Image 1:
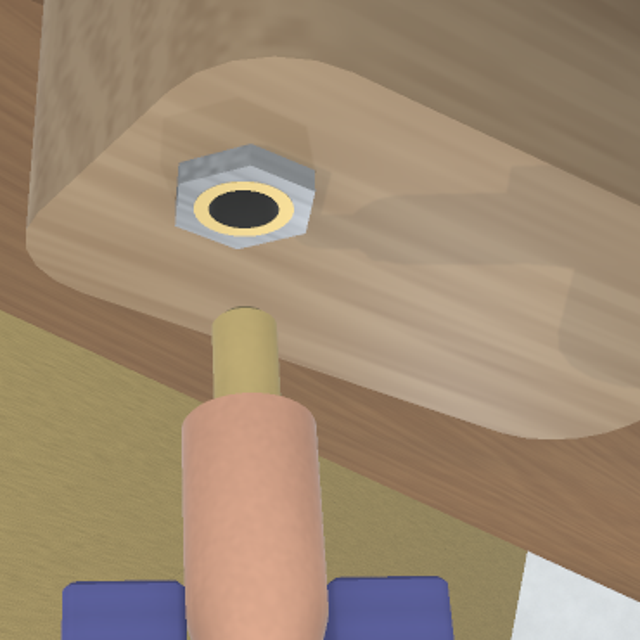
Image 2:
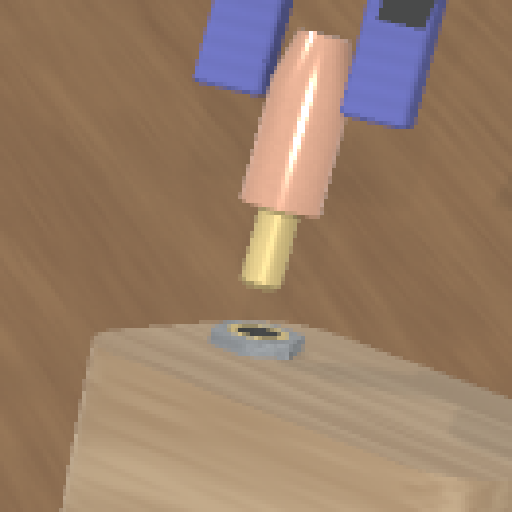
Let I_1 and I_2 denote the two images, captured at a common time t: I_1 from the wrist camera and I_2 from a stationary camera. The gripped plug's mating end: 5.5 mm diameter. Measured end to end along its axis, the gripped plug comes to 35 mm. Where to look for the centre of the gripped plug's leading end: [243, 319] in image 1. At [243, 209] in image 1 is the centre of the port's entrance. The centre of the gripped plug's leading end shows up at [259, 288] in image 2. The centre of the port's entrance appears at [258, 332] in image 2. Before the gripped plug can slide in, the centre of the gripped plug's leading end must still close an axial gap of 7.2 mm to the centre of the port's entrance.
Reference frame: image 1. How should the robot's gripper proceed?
Tilt the gripped plug's rear end 3° to the left and 8° away from the viewer, pivoting on its tip. Move the gripped plug 5.8 mm toward the viewer. Then push it straight in.
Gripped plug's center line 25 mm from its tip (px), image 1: [255, 585]
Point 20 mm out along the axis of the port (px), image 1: [240, 428]
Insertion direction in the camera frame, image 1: [0.02, -0.92, 0.39]
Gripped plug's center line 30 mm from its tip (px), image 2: [316, 69]
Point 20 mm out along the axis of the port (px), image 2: [285, 187]
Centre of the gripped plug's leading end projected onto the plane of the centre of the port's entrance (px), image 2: [250, 340]
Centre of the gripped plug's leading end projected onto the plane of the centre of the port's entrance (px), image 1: [244, 245]
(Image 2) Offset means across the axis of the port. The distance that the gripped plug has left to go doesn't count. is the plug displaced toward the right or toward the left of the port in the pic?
toward the left
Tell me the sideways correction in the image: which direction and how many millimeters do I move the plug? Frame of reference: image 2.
Right, 0.9 mm
